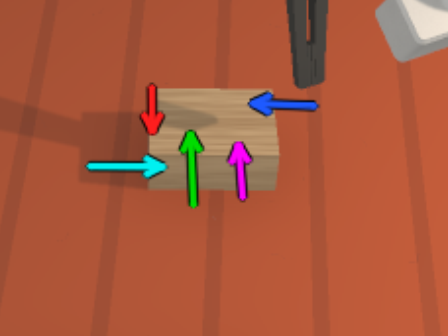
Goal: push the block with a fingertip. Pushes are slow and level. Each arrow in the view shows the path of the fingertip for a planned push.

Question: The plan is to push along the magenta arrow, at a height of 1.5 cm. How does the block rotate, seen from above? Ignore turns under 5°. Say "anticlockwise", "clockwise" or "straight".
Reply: anticlockwise
